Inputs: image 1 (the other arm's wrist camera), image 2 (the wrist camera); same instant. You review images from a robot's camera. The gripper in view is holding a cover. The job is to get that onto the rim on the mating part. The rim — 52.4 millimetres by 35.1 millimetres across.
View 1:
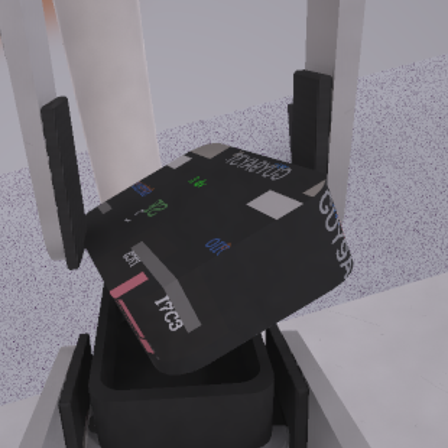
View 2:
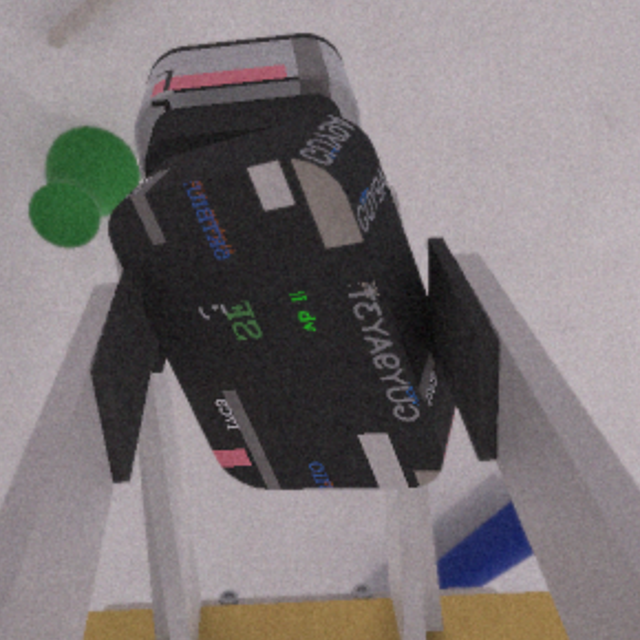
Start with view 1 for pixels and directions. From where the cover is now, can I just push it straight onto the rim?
Not yet. Swing the cover's tail end 21° right, pivoting on its leading end. Turn it 17° clockwise, as seen from its tail end. Move the cover 8 mm left and 1 mm closer to the camera. Then push it straight on.
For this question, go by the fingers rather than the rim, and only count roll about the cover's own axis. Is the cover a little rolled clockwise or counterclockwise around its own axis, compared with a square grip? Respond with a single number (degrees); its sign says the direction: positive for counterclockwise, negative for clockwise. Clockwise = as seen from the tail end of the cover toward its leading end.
+17
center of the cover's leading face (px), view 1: (207, 271)
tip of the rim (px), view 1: (175, 319)
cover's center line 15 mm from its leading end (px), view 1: (178, 212)
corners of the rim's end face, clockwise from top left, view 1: (105, 270), (237, 259), (279, 391), (85, 403)
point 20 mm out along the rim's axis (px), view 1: (168, 236)
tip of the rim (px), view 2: (257, 264)
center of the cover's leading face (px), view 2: (304, 287)
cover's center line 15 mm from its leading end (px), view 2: (275, 339)
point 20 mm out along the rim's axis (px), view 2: (260, 328)
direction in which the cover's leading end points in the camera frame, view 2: [0.40, -0.46, 0.79]
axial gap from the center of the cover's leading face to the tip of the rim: 11 mm
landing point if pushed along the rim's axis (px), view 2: (300, 255)
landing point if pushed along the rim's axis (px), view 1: (209, 313)
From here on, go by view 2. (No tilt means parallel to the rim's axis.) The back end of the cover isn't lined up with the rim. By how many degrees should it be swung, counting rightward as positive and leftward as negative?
+21°
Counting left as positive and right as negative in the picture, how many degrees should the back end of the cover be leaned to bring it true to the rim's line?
-21°
